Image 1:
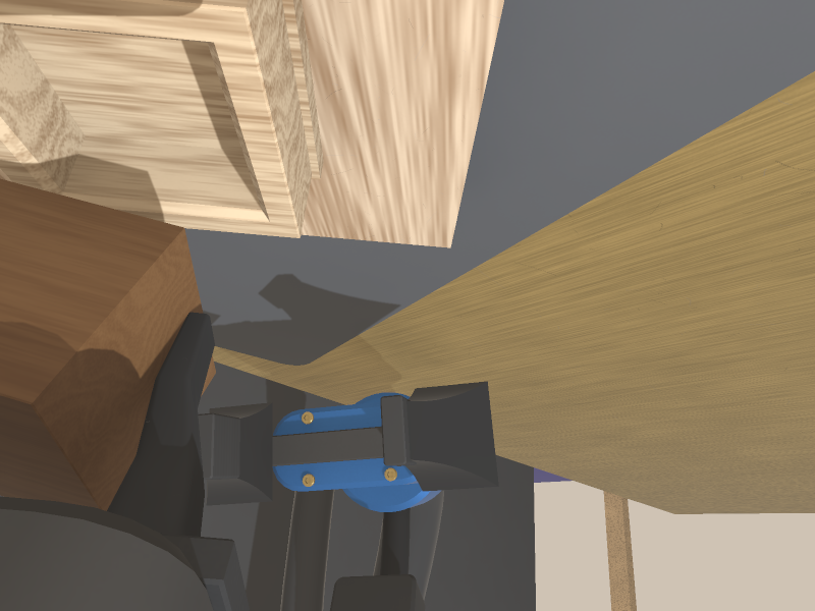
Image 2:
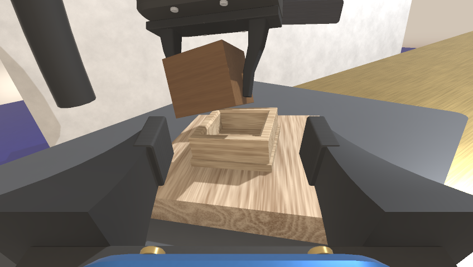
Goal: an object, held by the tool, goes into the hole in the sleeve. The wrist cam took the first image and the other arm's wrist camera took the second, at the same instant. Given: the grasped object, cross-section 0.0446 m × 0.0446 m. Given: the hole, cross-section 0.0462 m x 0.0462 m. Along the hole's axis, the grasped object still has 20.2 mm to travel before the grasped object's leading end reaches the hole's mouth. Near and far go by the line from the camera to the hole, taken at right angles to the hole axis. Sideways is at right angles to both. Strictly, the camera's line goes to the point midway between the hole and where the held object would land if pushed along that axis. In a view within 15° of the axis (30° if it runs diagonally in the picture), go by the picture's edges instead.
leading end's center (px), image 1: (106, 282)
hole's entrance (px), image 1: (119, 139)
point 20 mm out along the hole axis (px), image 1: (87, 225)
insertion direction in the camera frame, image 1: [0.07, -0.91, 0.42]
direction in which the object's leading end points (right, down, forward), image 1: [0.25, -0.69, 0.68]
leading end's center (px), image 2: (218, 109)
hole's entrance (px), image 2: (236, 121)
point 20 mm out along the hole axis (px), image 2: (234, 99)
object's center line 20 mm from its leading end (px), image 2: (212, 83)
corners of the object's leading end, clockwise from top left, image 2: (176, 118), (235, 105), (254, 102), (205, 112)
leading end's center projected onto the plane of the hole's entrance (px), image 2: (221, 133)
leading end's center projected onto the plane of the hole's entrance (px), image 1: (132, 205)
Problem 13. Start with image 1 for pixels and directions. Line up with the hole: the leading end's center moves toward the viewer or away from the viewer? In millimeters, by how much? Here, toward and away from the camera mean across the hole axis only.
22.8 mm toward
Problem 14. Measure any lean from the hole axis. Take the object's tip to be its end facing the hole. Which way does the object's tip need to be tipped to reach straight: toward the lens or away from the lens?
Toward the lens, by 10°.
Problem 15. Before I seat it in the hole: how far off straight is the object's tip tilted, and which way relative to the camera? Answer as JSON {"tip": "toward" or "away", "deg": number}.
{"tip": "away", "deg": 10}
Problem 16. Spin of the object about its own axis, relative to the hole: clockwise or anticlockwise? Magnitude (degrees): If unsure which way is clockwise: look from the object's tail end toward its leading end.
1° clockwise
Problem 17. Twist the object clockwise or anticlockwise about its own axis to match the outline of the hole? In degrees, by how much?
1° anticlockwise
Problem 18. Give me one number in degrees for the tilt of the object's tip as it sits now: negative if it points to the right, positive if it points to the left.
-19°
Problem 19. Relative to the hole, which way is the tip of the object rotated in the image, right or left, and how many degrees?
Right, 19 degrees
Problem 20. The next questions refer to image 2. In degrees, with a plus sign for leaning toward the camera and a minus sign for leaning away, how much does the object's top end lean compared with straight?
-21°
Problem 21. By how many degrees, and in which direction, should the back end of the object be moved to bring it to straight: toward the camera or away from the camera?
21°, toward the camera
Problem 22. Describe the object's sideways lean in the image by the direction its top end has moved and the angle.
Left, 4°
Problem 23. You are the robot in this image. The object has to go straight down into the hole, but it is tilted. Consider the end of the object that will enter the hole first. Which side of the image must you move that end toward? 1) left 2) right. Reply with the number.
1
